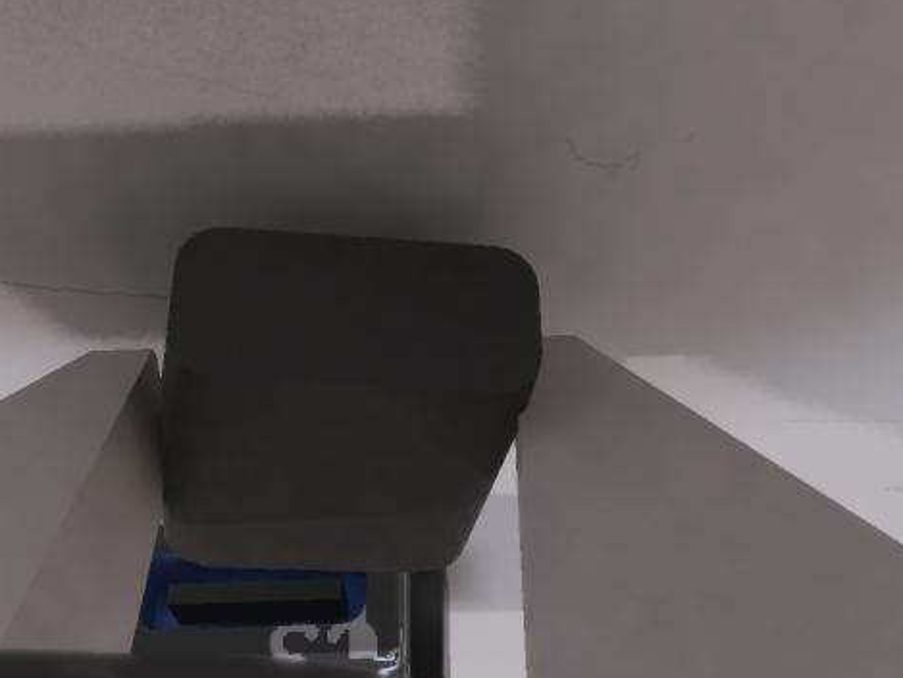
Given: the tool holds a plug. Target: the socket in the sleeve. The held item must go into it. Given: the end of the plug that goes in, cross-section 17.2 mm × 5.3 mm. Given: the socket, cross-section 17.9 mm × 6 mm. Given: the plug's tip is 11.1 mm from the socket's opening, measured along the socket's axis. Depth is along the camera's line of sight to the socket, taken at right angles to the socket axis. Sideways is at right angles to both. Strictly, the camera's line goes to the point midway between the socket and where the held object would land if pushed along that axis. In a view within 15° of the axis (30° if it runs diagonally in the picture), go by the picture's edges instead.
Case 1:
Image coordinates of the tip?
(311, 534)
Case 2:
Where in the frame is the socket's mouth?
(252, 588)
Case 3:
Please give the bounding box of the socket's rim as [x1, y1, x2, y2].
[134, 546, 367, 631]
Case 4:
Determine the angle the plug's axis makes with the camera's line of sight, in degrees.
20.7°
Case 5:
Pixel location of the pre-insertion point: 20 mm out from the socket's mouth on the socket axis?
(207, 491)
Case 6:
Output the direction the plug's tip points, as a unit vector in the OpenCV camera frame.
[-0.19, 0.57, 0.80]
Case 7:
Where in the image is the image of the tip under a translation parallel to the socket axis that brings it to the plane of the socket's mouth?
(328, 584)
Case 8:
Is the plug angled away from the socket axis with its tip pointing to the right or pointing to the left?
Left
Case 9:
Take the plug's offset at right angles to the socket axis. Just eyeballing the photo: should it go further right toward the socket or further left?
It should go further left.
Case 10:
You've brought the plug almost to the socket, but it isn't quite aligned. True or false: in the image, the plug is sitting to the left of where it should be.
False
